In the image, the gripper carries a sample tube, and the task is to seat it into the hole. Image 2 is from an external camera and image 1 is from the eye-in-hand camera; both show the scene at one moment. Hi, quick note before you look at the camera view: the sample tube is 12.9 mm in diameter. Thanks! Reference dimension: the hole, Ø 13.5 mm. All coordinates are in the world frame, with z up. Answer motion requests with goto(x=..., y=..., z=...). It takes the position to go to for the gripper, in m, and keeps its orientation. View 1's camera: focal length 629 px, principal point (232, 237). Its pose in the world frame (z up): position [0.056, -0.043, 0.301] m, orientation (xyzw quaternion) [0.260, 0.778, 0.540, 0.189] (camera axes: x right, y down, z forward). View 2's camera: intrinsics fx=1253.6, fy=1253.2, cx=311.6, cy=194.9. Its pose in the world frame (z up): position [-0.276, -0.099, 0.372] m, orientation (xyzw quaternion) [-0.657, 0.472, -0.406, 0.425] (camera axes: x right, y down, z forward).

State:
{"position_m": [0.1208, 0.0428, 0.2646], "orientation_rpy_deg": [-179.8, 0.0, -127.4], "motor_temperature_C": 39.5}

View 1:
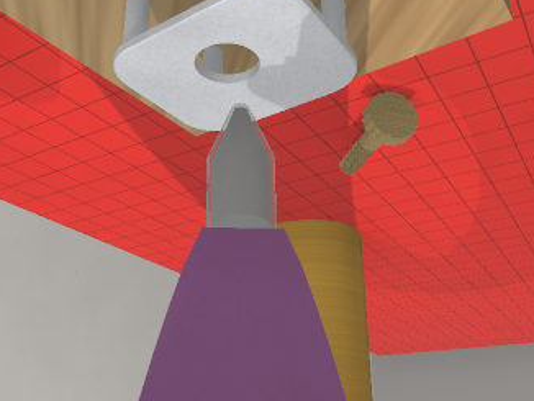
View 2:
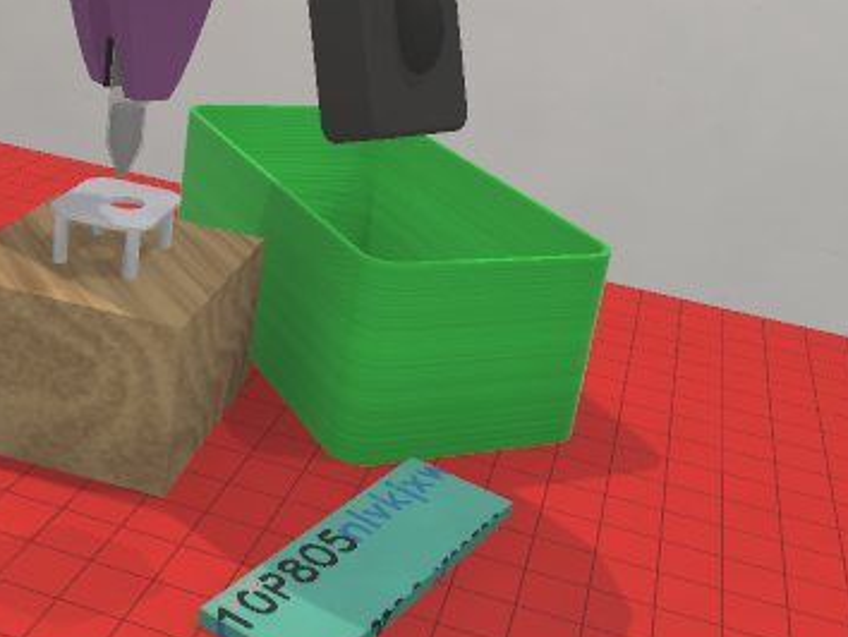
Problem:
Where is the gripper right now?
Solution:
[0.1208, 0.0428, 0.2646]
